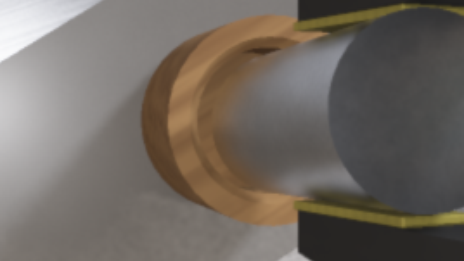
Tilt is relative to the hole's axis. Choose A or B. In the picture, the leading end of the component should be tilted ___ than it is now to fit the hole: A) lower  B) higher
B
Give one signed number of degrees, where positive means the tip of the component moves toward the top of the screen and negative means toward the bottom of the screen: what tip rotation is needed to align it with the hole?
2
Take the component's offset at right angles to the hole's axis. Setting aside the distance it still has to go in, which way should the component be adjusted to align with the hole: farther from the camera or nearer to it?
Farther
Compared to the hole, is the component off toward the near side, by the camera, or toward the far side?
Toward the near side, 2 mm.
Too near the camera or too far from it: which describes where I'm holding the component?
Too near the camera.
